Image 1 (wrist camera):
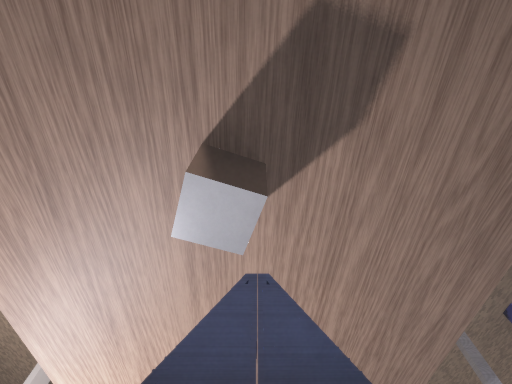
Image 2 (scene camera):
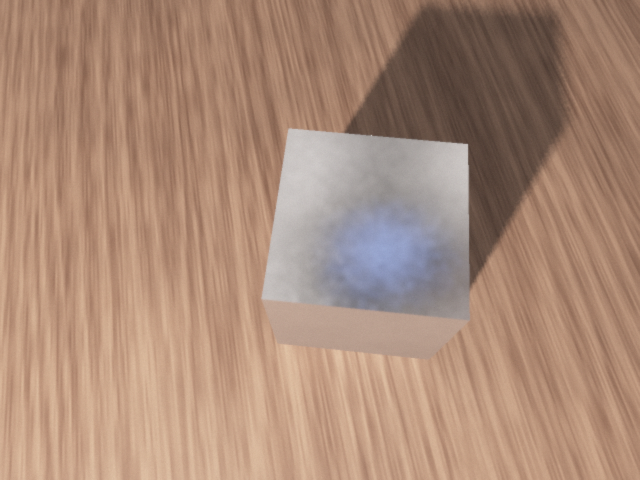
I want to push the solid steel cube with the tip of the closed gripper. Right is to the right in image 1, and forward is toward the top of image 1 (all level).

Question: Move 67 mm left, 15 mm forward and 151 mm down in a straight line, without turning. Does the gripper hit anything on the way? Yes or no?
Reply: Yes
